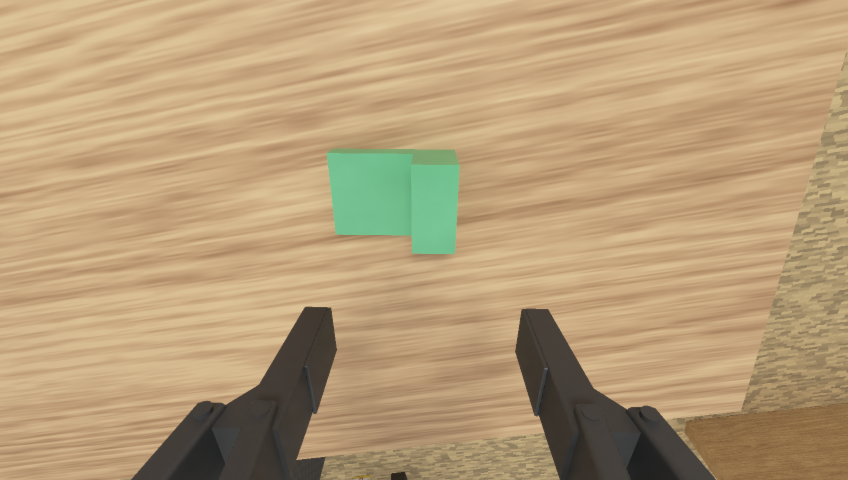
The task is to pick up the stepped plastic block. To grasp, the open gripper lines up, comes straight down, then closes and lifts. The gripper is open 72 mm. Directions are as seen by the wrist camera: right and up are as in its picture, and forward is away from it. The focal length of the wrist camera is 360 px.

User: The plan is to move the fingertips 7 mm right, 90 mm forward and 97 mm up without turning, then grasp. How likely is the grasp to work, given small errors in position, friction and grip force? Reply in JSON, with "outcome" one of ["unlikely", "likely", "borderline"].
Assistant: {"outcome": "likely"}
